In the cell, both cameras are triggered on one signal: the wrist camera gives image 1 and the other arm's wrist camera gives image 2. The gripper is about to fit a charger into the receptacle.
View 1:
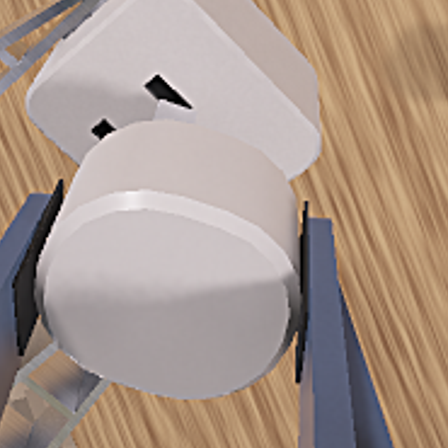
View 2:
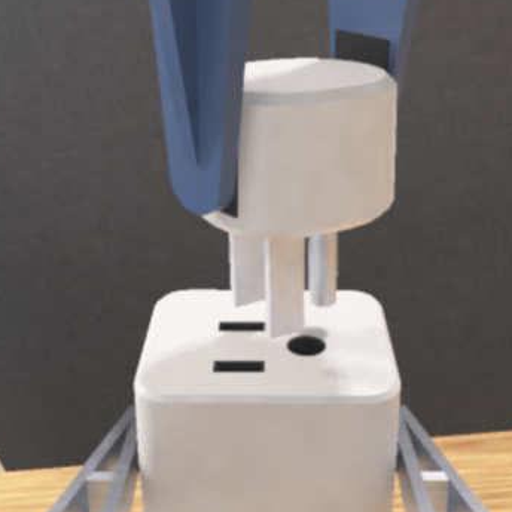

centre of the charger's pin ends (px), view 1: (195, 151)
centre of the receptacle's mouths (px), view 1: (162, 139)
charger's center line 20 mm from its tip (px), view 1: (183, 216)
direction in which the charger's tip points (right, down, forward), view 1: [0.06, -0.39, 0.92]
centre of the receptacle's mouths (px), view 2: (271, 345)
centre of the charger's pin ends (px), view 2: (293, 310)
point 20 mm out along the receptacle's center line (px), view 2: (271, 235)
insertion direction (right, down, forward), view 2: [0.00, 0.94, 0.33]
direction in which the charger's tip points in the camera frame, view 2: [0.02, 0.96, 0.29]
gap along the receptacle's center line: 4.0 mm
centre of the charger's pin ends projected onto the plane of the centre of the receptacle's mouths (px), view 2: (293, 331)
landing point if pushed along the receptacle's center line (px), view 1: (197, 139)

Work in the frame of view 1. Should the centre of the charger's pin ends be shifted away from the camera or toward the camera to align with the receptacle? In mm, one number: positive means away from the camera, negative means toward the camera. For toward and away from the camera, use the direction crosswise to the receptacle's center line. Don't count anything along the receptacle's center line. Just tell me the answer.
1.7

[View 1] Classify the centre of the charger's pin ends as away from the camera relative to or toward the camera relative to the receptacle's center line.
toward

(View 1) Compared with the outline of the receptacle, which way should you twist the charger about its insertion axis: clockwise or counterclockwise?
Twist it clockwise.

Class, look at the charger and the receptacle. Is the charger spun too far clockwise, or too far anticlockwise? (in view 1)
anticlockwise

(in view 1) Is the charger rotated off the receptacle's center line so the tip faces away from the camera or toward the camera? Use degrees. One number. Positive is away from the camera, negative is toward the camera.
2

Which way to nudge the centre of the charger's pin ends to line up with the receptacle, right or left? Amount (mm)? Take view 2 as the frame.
3.7 mm left
